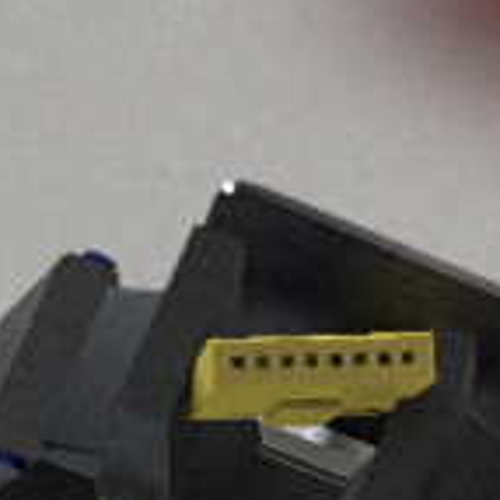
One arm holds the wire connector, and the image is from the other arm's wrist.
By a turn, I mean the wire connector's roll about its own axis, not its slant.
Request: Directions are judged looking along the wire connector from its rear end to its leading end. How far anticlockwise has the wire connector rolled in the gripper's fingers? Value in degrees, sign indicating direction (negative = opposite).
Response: -26
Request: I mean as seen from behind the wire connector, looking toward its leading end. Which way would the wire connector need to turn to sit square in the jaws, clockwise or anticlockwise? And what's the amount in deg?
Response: 26 degrees anticlockwise
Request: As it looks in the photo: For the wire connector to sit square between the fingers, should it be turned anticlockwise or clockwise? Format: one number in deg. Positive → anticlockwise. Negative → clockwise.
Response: -26
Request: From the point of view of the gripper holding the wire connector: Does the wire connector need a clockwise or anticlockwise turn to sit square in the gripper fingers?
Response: Anticlockwise
